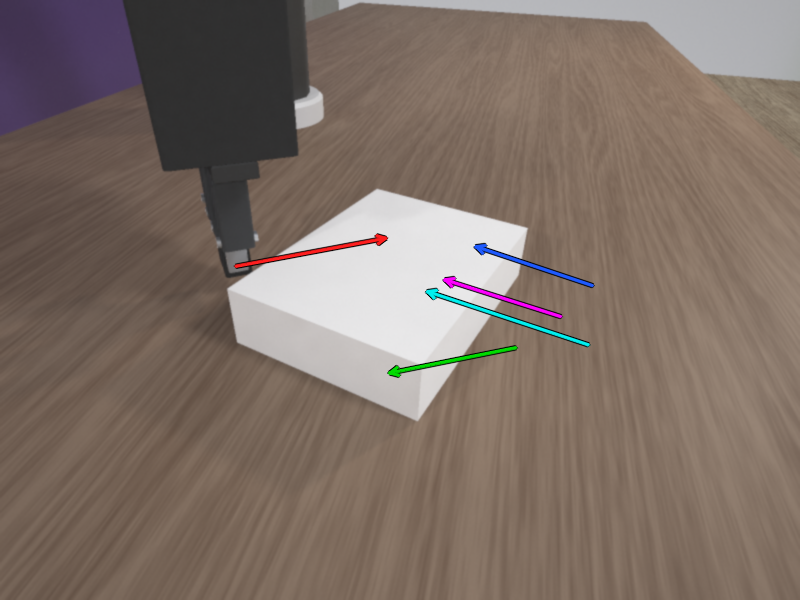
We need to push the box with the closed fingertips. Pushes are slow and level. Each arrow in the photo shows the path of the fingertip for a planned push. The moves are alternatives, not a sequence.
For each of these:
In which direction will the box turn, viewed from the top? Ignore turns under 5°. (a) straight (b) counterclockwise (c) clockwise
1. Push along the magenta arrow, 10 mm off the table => b
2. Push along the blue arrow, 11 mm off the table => b
